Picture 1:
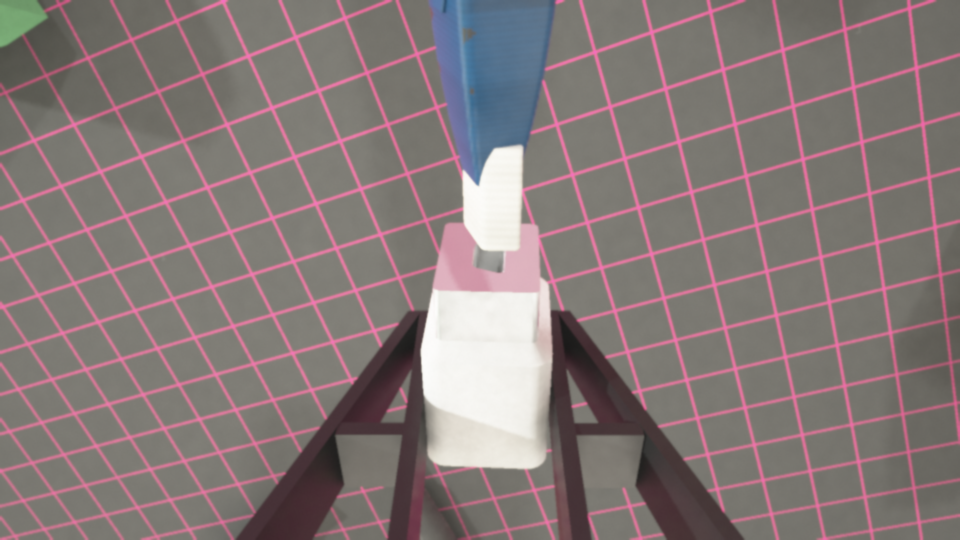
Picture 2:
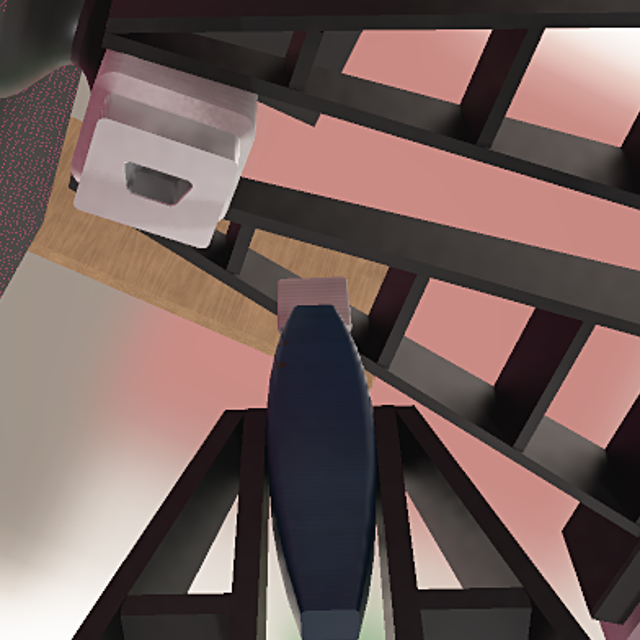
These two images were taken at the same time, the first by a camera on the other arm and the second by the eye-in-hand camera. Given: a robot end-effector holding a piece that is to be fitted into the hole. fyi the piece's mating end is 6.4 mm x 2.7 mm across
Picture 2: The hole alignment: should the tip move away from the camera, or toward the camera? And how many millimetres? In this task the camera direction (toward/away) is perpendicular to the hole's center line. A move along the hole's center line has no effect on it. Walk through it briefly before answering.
Picture 2: tip at (312, 289), hole at (154, 185)
Picture 1: tip at (489, 234), hole at (489, 255)
Let g be the gap along the axis, d the offset away from picture 2's camera, and s the offset to the right in picture 2
s ≈ 15.8 mm
In picture 2 it looks 6.1 mm out along the axis: 0.46 g + 0.88 d - 0.13 s = 6.1
In picture 1 it looks 1.6 mm out along the axis: 0.86 g - 0.11 d - 0.49 s = 1.6
Solving: g = 11.3 mm, d = 3.4 mm
So: Toward, 3.4 mm
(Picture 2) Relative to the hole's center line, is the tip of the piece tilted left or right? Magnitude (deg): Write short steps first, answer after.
Tip at (312, 289)
30 mm back along its center line: (324, 516)
If it were straight, that would be at (319, 515)
The difference has a component of 4.7 px right
At about 14.09 px/mm, that's 4.7 / 14.09 = 0.3 mm
Its tail end leans asin(0.3 / 30) = 1° that way, so its tip points left
So: Left, 1°
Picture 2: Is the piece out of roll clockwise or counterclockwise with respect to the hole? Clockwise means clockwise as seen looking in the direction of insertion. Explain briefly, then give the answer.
Across its tip, its midline runs from (278, 290) to (346, 288)
Matched to the hole, that would run from (280, 279) to (343, 299)
So it's rolled about 22° counterclockwise
So: Counterclockwise
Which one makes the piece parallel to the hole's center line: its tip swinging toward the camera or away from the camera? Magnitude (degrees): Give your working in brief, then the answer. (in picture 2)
If it were straight, the piece would be seen about 32° from end-on
It's seen about 32° from end-on
Its tail end leans 32 - 32 = 0°
So: 0°
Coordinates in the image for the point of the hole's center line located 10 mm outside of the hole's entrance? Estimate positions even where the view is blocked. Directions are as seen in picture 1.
(489, 165)
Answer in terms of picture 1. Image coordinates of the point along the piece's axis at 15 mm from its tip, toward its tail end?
(489, 31)
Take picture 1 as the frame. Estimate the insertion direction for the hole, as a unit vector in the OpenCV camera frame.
[0.01, 0.85, 0.53]
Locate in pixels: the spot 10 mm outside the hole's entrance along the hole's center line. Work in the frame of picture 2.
(144, 235)
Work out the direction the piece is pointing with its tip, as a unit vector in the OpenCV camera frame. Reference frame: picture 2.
[-0.01, -0.57, 0.82]
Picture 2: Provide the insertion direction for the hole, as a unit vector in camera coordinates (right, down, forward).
[0.00, -0.56, 0.83]
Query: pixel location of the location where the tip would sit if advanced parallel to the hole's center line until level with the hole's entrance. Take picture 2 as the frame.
(310, 230)
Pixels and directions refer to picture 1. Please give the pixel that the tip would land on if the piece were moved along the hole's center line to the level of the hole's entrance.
(489, 350)
